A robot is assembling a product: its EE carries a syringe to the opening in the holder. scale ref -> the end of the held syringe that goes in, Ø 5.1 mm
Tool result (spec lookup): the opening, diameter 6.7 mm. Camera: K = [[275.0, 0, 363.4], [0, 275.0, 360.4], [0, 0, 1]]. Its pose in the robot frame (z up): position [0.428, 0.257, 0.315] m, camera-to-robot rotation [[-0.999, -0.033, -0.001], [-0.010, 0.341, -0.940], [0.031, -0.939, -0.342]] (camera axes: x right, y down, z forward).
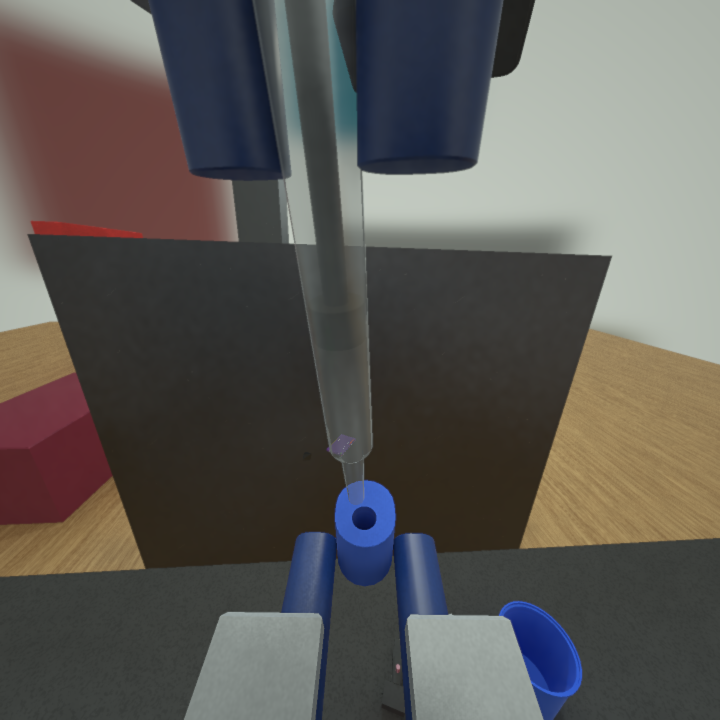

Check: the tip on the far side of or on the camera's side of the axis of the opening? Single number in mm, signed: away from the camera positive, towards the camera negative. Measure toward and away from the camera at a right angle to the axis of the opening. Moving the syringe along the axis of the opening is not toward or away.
-1

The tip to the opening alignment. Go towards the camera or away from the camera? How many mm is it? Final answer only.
1 mm away

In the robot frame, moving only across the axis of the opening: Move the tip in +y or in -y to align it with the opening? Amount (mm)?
1 mm -y

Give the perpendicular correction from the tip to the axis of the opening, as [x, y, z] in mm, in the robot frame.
[-2.0, -0.9, 0.2]

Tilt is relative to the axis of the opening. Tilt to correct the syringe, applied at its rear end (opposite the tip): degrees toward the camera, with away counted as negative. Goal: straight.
-6.5°

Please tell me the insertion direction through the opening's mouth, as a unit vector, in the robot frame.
[-0.03, -0.13, -0.99]

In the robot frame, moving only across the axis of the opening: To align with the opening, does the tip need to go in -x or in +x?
-x

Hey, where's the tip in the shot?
(356, 497)

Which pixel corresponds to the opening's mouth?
(364, 517)

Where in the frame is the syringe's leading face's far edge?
(356, 489)

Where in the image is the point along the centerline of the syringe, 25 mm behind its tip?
(349, 428)

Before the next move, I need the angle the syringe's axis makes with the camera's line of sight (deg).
30.1

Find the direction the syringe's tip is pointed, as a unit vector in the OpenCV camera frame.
[0.04, 0.83, 0.56]

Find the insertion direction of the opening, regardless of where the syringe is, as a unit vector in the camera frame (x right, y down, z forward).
[0.00, 0.89, 0.46]

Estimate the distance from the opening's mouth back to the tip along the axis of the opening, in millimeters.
10

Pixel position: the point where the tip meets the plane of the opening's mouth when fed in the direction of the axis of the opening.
(356, 520)

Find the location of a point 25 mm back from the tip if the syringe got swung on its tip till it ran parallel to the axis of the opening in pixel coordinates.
(355, 418)
